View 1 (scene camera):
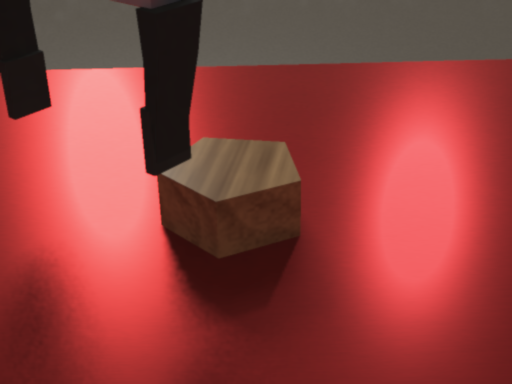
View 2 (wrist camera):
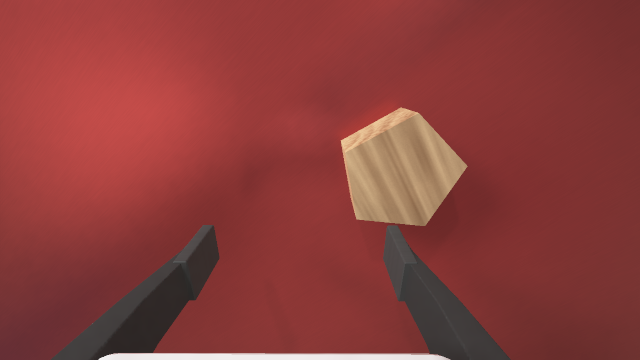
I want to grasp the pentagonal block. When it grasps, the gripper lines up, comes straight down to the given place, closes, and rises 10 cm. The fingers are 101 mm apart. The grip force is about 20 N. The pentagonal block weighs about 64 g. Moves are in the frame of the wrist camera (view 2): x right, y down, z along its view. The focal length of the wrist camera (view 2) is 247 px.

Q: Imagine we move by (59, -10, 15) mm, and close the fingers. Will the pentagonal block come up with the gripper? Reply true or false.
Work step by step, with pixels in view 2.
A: Open fingertips: (315, 220) and (467, 221)
Their height above the table: 26 mm
Way in: clear.
The fingers overlap it by 5 mm from their tips.
Width at the pads: 50 mm
Once gripped, the pads press on it about 20° from head-on.
Weight: about 64 g
Center of mass: (394, 169), 28 mm horizontally from the middle of where it's gripped
The pads can hold that.
Answer: true
